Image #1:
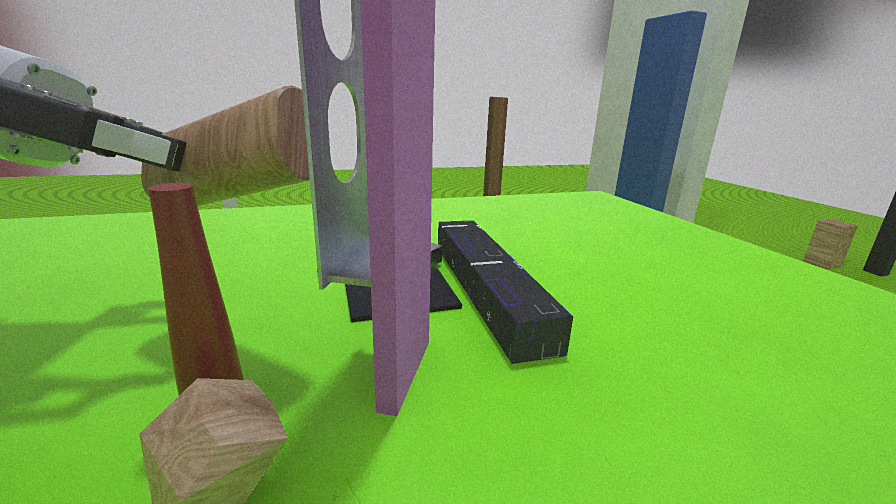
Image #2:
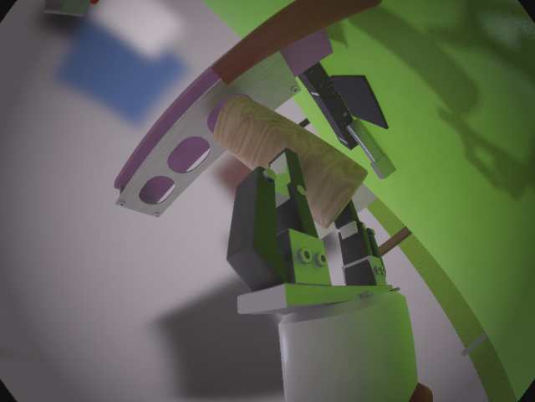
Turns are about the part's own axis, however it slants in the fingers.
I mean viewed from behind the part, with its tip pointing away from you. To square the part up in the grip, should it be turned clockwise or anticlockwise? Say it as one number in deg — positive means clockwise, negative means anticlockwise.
+16
